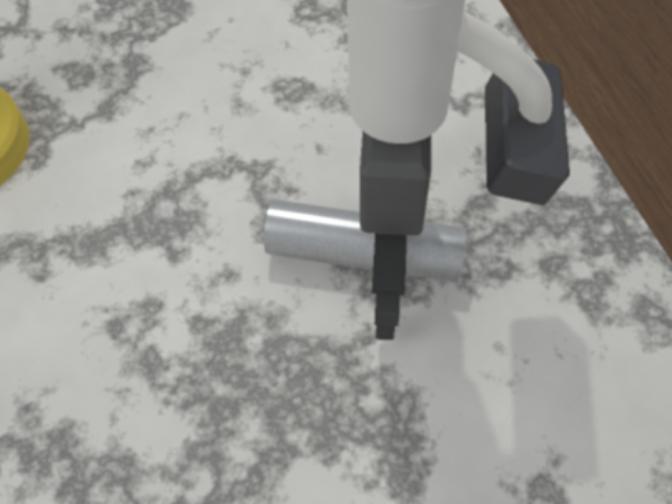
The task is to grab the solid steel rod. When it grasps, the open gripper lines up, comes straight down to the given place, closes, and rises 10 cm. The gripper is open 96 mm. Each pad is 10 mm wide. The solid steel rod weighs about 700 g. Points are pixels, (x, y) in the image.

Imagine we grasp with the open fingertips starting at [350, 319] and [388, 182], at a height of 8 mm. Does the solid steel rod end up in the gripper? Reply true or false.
true
